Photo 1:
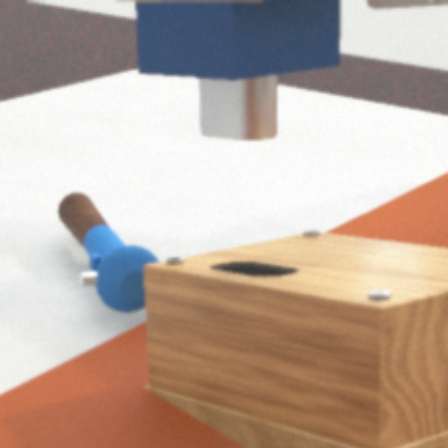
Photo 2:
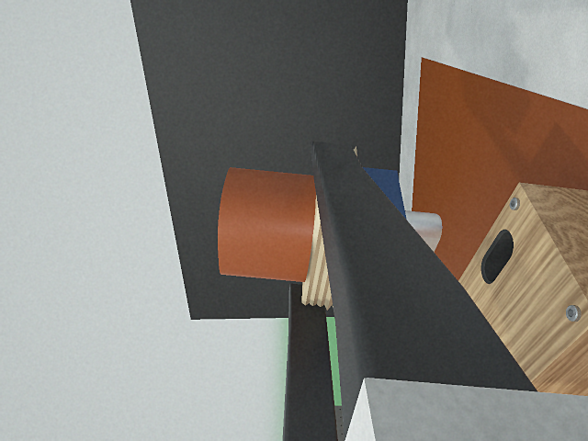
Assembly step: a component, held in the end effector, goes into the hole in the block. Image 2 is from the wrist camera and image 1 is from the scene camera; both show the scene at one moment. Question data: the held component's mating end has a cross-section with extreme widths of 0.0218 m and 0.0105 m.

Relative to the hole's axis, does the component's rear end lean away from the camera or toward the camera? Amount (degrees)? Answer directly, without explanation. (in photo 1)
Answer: 3 degrees toward

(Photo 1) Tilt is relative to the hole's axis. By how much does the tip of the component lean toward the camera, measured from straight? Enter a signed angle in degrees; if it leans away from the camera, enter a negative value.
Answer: -3°

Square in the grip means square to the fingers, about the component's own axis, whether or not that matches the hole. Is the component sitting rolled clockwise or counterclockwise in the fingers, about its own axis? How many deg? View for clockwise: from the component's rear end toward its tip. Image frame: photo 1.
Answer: 15 degrees clockwise

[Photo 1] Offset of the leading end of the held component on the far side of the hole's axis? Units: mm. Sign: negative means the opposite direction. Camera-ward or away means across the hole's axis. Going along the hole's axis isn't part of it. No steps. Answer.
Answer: 10

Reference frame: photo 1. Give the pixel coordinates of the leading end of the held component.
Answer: (238, 136)

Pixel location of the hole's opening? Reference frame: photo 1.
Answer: (253, 268)

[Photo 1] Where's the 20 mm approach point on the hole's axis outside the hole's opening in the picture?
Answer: (251, 181)

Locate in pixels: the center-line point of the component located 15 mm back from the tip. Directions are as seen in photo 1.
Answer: (237, 68)

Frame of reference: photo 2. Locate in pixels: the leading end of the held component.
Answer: (431, 240)

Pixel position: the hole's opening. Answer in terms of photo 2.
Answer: (496, 257)

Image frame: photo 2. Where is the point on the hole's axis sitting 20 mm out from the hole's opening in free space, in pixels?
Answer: (444, 251)

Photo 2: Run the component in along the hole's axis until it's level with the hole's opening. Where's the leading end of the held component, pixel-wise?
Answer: (511, 249)

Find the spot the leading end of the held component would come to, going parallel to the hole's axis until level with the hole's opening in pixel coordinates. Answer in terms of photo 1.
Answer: (241, 261)
